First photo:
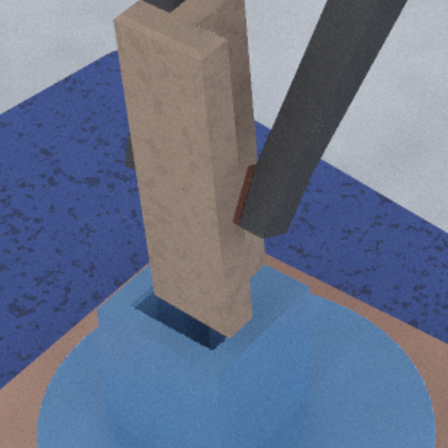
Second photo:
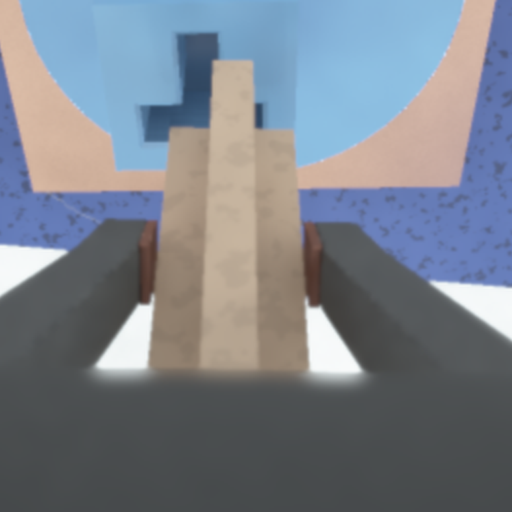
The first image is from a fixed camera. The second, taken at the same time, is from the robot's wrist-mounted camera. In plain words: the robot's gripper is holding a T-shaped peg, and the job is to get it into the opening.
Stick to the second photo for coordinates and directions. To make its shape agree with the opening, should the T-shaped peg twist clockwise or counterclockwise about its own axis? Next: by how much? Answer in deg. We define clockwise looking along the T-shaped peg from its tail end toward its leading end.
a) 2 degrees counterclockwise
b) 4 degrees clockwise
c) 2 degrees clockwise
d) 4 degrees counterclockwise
a
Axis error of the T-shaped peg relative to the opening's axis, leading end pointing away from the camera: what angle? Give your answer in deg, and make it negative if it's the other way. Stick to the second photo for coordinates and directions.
-5
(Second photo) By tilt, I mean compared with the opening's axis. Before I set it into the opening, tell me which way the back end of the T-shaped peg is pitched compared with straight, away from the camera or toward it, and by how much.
Away from the camera by 5°
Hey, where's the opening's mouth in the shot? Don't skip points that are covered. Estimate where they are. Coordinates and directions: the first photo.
(204, 298)
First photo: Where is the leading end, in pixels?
(224, 289)
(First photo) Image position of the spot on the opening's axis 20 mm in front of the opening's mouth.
(201, 238)
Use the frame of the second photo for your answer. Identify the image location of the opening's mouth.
(200, 92)
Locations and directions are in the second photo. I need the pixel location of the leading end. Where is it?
(232, 109)
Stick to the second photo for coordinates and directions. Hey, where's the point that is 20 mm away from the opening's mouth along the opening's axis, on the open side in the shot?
(196, 151)
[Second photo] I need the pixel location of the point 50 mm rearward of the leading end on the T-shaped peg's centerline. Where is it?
(229, 313)
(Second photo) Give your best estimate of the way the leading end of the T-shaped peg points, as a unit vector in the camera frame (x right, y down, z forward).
[0.01, -0.71, 0.70]
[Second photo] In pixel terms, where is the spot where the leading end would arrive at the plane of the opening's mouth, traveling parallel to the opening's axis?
(232, 92)
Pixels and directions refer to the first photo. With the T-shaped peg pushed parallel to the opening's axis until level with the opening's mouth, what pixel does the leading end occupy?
(224, 308)
